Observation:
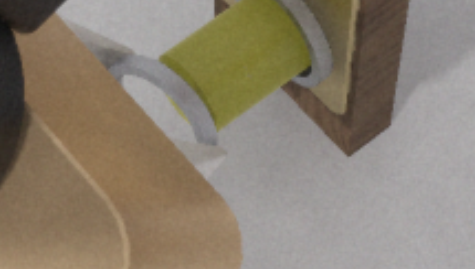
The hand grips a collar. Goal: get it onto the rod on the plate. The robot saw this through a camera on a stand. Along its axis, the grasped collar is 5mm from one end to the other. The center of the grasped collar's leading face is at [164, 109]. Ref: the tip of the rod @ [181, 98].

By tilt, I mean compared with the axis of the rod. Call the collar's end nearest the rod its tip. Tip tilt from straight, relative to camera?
14° away from the camera.
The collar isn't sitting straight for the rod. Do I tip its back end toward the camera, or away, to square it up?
Away
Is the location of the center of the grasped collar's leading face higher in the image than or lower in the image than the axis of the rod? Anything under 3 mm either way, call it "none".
none
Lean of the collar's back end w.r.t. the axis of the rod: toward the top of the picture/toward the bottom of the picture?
Down
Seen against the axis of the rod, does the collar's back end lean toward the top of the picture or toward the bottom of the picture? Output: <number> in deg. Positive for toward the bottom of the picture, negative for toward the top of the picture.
7
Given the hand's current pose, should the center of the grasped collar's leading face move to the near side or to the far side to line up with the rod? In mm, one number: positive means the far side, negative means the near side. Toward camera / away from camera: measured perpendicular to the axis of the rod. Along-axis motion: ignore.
-2
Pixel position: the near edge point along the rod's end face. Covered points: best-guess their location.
[191, 92]
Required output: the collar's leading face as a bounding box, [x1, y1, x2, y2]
[113, 53, 218, 162]
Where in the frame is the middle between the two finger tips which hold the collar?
[163, 121]
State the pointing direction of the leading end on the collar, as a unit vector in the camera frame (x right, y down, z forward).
[0.63, -0.56, 0.54]
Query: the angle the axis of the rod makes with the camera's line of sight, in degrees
74 deg
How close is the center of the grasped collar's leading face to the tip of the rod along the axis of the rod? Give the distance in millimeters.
5 mm
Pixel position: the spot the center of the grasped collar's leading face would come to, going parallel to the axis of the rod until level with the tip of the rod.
[179, 98]
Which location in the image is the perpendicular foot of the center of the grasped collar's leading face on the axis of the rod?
[167, 109]
